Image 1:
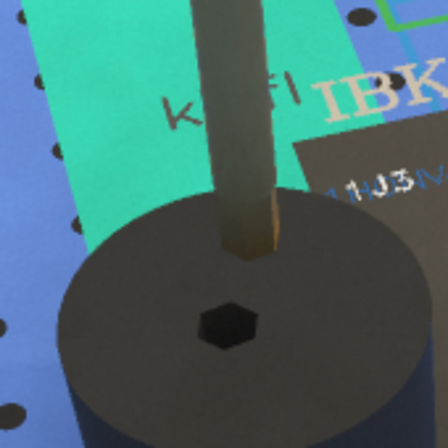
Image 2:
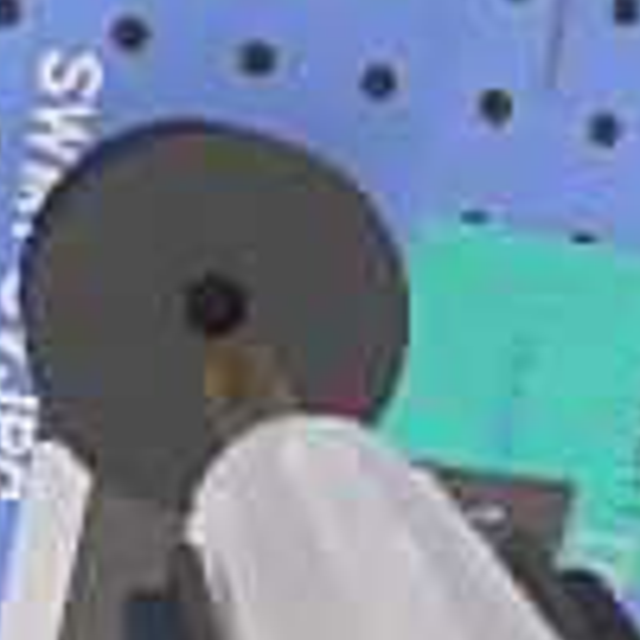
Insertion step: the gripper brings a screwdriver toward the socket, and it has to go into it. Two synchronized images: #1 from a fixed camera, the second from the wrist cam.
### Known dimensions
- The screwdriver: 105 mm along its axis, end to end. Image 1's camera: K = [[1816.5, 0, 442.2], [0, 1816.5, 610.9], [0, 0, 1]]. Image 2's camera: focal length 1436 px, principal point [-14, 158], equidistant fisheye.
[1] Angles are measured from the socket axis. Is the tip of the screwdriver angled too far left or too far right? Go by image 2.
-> Too far right
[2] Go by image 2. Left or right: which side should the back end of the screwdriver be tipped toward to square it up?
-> Right
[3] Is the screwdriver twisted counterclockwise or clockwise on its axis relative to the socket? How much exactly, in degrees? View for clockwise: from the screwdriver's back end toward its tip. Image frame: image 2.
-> 2° clockwise
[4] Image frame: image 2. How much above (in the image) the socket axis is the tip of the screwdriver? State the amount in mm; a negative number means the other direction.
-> -5
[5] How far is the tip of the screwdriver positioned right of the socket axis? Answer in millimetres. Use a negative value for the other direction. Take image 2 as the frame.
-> 1
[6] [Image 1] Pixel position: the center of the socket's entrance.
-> [227, 325]
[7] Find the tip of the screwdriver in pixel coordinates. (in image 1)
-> [251, 241]
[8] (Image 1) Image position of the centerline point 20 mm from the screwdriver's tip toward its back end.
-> [237, 113]
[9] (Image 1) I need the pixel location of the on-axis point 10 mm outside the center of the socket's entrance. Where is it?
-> [217, 266]
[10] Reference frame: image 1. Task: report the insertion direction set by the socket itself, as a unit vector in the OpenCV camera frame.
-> [0.02, 0.58, 0.82]
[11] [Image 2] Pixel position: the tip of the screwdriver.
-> [234, 366]
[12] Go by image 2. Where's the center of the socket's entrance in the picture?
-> [214, 306]
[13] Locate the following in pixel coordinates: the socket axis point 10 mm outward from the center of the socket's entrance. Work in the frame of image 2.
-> [229, 321]
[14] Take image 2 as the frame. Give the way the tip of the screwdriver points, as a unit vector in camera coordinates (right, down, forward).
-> [0.07, -0.07, 0.99]
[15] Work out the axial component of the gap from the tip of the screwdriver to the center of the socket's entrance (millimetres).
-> 11
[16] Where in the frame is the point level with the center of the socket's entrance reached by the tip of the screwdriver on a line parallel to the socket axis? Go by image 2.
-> [218, 345]
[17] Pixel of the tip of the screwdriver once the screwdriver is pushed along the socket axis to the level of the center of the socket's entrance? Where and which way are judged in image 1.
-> [260, 310]
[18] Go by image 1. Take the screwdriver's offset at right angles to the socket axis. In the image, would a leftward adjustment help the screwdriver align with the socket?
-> Yes
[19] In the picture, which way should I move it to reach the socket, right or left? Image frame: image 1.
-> left
